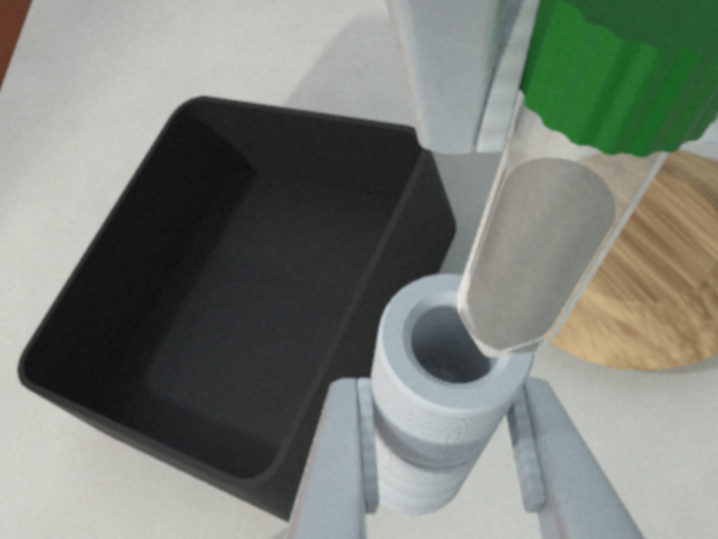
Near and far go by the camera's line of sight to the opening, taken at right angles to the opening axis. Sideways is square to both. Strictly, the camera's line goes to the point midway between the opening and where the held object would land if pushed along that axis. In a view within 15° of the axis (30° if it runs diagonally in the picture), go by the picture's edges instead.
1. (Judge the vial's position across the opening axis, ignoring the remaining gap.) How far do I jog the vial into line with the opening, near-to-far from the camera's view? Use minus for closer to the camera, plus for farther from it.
+5 mm

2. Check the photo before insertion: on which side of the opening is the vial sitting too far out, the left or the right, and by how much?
The right, 4 mm

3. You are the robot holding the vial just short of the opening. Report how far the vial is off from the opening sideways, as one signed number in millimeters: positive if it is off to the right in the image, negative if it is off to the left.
+4 mm
